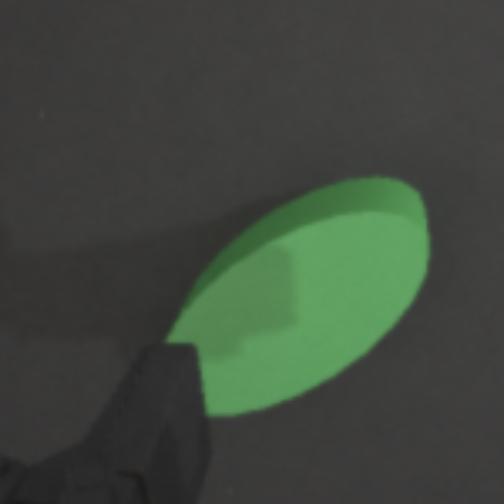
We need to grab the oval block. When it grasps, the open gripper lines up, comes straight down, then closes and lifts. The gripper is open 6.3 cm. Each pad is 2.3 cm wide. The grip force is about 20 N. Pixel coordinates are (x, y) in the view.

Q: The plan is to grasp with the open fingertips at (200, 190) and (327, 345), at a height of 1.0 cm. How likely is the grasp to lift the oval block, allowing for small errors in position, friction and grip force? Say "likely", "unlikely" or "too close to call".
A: too close to call
